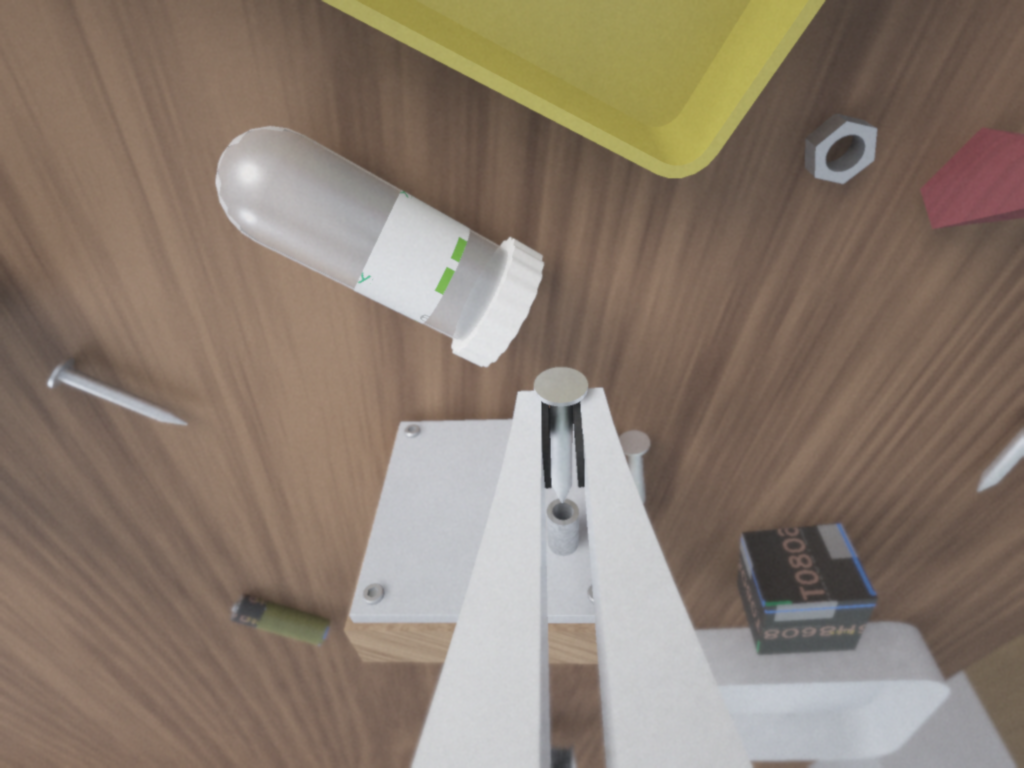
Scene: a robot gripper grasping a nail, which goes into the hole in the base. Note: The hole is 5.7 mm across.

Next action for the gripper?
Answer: It's lined up and straight, so guide it straight in.
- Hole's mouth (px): (562, 511)
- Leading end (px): (562, 501)
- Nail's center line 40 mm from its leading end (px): (560, 389)
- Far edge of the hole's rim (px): (562, 502)
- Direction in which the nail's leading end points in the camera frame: [0.07, 0.75, 0.66]
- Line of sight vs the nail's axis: 36.2°
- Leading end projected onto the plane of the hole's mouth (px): (562, 511)
